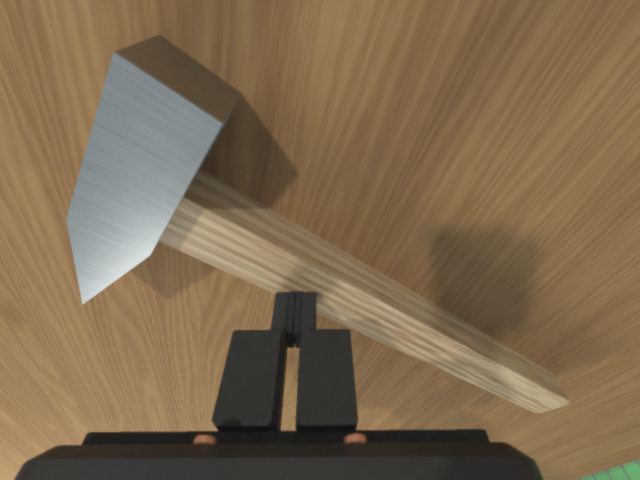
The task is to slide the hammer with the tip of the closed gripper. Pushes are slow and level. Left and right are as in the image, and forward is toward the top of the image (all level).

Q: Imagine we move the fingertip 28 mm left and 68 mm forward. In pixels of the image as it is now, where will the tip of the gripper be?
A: (167, 118)

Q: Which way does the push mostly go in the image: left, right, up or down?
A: up

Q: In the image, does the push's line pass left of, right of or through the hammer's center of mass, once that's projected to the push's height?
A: Right of it

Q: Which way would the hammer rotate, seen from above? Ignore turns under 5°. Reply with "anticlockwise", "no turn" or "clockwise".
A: anticlockwise
